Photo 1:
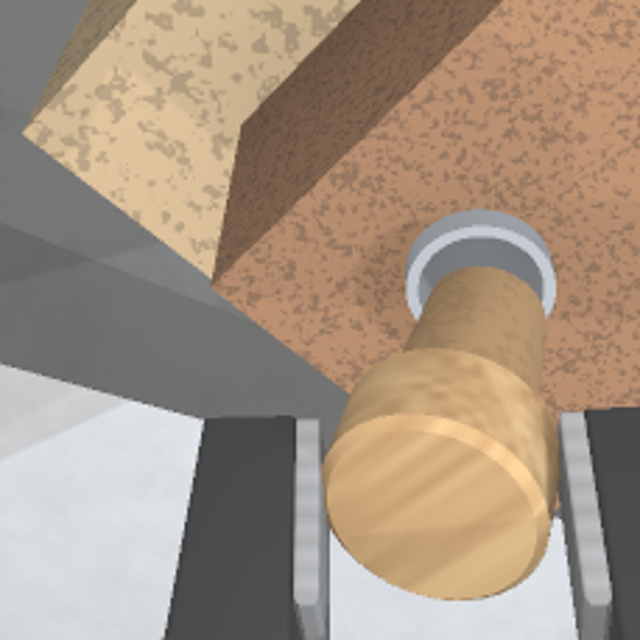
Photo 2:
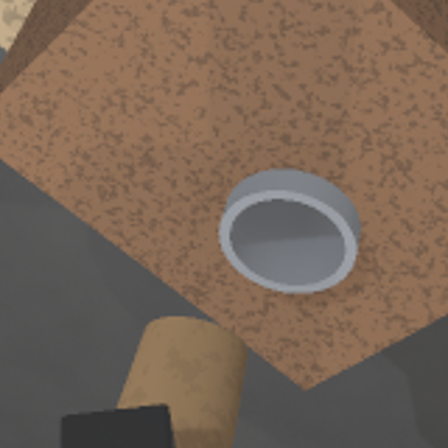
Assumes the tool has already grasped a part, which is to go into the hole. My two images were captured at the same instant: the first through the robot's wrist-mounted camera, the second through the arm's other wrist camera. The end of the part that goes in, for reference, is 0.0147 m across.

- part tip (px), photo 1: [486, 317]
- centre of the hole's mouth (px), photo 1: [480, 290]
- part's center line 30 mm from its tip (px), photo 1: [434, 497]
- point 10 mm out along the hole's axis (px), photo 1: [486, 337]
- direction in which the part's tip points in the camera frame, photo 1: [0.35, -0.42, 0.84]
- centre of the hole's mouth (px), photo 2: [287, 243]
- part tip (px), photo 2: [195, 344]
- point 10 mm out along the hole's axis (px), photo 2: [273, 301]
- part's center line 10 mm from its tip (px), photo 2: [176, 419]
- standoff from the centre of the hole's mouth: 17.8 mm
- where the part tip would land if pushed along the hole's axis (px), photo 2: [226, 240]
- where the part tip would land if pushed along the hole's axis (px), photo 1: [475, 233]
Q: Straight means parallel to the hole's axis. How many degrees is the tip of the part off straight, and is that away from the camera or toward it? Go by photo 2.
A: 12.5°, toward the camera
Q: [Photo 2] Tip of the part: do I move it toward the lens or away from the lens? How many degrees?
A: Away from the lens, 12.5°
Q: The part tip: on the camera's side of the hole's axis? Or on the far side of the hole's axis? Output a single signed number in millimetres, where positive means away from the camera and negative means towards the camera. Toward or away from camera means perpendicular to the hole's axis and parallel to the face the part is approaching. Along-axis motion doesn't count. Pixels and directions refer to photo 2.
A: 2.3
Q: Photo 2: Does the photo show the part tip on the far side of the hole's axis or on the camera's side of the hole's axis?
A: far side
